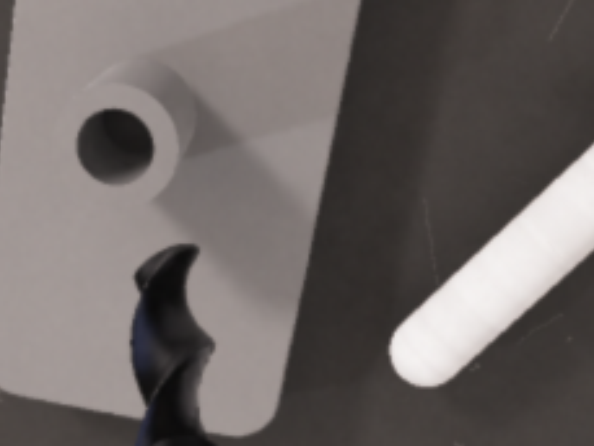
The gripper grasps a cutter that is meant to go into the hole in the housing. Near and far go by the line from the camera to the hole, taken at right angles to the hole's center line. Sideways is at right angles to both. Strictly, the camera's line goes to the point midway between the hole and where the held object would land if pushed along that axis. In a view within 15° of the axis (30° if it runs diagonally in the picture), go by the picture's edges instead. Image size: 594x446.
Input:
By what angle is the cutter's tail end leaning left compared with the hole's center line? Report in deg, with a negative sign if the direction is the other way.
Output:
-12
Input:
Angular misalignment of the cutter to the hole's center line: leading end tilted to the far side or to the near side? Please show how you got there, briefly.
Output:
Leading end at (166,264)
30 mm back along its center line: (175,375)
If it were straight, that would be at (135,341)
The difference has a component of 12.3 px to the far side
At about 7.5 px/mm, that's 12.3 / 7.5 = 1.6 mm
Its tail end leans asin(1.6 / 30) = 3° that way, so its leading end points to the near side
So: near side
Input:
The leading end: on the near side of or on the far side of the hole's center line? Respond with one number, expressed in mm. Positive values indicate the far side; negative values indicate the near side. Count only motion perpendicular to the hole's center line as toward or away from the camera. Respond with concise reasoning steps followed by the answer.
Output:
Leading end at (166,264), hole at (115,147)
Gap along the axis ≈ 8.3 mm
Pushed straight in, it lands at (173,248)
Its miss has a component of 59.2 px to the far side
Scale that way ≈ 6.26 px/mm
Offset = 59.2 / 6.26 = 9.5 mm
So: 9.5
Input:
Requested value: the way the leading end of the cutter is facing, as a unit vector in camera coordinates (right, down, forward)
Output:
[-0.05, -0.44, 0.90]
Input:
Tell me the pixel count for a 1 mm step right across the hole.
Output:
6.7
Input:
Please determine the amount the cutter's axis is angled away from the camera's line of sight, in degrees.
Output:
27
